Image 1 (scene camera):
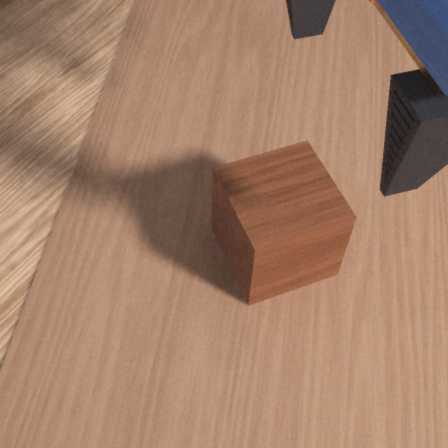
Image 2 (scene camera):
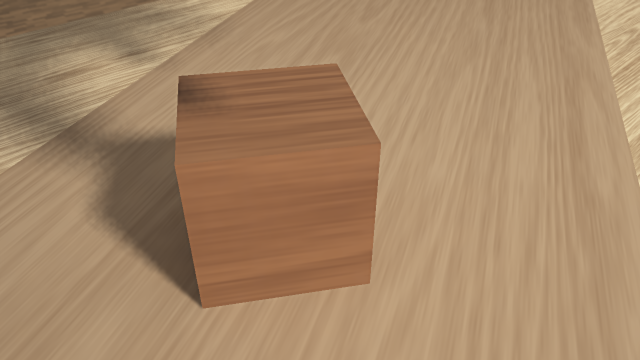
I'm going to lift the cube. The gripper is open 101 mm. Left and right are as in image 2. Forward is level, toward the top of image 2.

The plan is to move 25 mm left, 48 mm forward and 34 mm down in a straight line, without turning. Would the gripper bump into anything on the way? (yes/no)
no
